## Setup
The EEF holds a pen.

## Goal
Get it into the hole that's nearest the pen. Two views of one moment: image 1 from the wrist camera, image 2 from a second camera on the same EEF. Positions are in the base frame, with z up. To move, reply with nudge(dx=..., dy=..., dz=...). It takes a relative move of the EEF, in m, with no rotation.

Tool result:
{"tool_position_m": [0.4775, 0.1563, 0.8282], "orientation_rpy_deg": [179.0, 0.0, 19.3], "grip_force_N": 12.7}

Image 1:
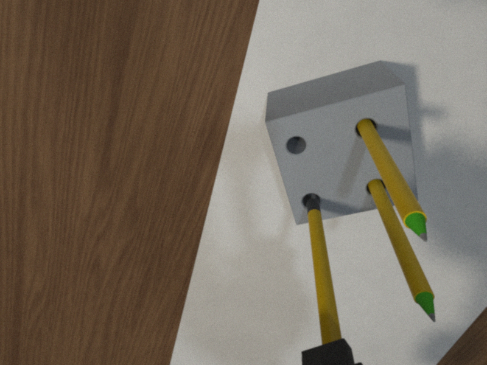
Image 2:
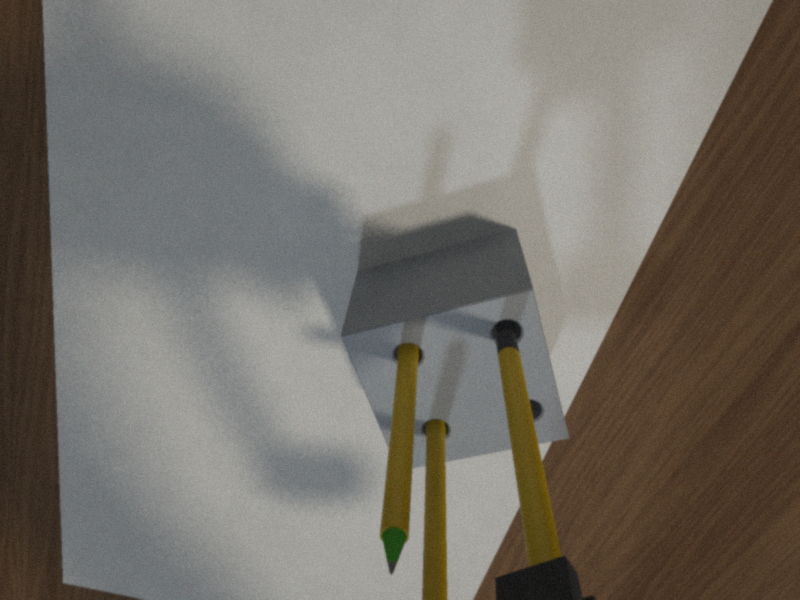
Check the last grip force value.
12.7 N

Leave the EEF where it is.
nudge(dx=0.0000, dy=0.0000, dz=0.0000)
